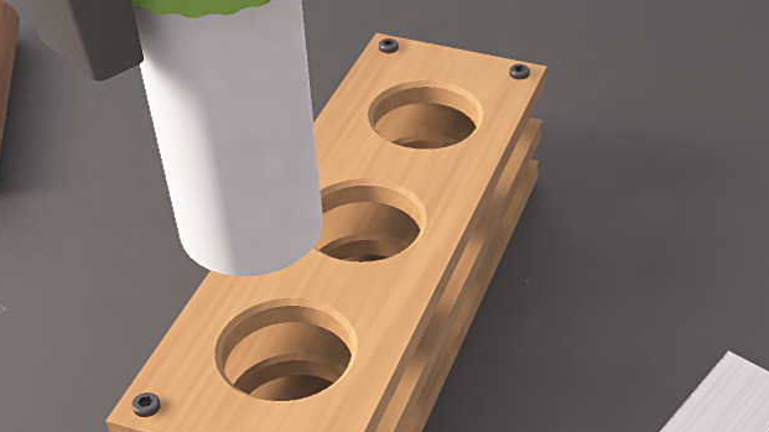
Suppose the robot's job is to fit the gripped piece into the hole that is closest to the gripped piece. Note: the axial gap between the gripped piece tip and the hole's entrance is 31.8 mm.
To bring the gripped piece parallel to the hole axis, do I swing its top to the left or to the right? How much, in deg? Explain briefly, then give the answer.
Tip at (252, 228)
30 mm back along its center line: (229, 89)
If it were straight, that would be at (230, 82)
The difference has a component of 1.8 px to the left
At about 6.51 px/mm, that's 1.8 / 6.51 = 0.3 mm
Its top leans asin(0.3 / 30) = 1° that way, so its tip points to the right
=> right, 1 degree
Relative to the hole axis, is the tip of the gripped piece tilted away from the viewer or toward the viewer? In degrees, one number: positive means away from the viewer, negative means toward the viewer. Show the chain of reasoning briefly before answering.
Tip at (252, 228)
30 mm back along its center line: (229, 89)
If it were straight, that would be at (230, 82)
The difference has a component of 6.7 px toward the viewer
At about 3.69 px/mm, that's 6.7 / 3.69 = 1.8 mm
Its top leans asin(1.8 / 30) = 3° that way, so its tip points away from the viewer
=> 3
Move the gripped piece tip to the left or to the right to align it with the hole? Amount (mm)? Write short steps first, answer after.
Tip at (252, 228), hole at (286, 347)
Gap along the axis ≈ 31.8 mm
Pushed straight in, it lands at (270, 352)
Its miss has a component of 16.0 px to the left
Scale that way ≈ 5.18 px/mm
Offset = 16.0 / 5.18 = 3.1 mm
=> right, 3.1 mm
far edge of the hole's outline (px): (279, 302)
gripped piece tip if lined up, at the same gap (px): (269, 224)
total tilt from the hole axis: 4 degrees
